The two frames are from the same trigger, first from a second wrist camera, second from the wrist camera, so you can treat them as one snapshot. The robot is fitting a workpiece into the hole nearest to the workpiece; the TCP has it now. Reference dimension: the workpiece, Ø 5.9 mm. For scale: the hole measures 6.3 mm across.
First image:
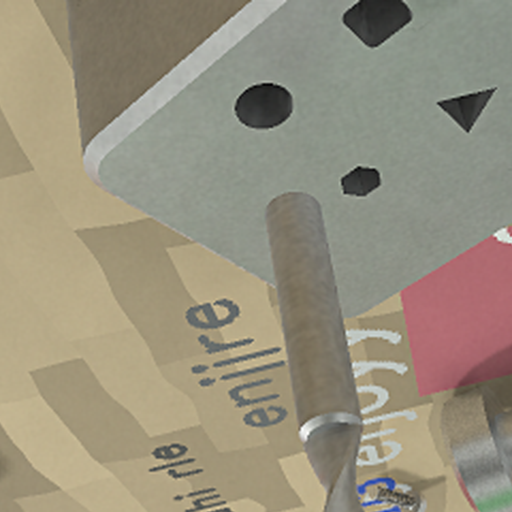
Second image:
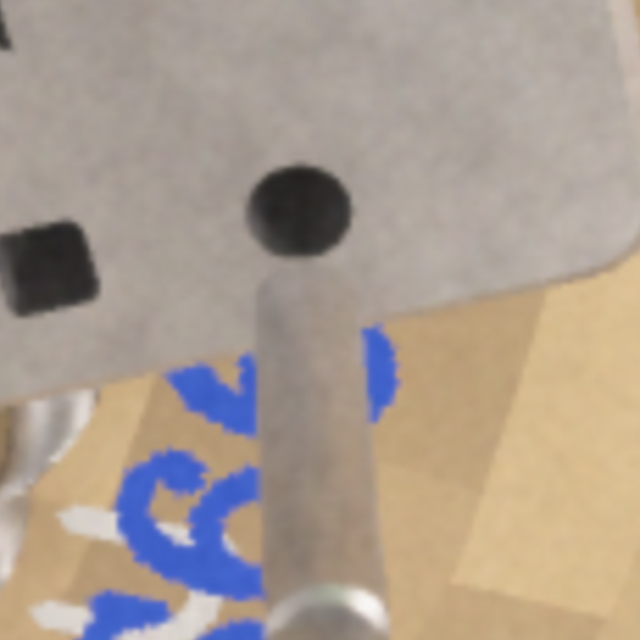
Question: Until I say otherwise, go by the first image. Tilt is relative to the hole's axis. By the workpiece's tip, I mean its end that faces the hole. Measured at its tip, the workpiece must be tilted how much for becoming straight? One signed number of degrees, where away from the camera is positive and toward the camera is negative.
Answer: -5.1°
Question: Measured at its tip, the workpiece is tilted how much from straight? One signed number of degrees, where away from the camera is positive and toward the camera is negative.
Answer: +5.1°
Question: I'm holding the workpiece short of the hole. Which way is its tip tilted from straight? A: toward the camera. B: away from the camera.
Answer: B
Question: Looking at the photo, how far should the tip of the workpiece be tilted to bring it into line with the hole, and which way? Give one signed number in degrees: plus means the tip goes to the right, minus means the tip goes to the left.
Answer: -1.5°
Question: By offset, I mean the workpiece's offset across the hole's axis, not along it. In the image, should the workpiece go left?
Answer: Yes
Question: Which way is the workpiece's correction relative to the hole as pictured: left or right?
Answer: Left
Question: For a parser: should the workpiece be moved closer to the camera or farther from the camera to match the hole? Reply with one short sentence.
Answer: It should be moved closer to the camera.
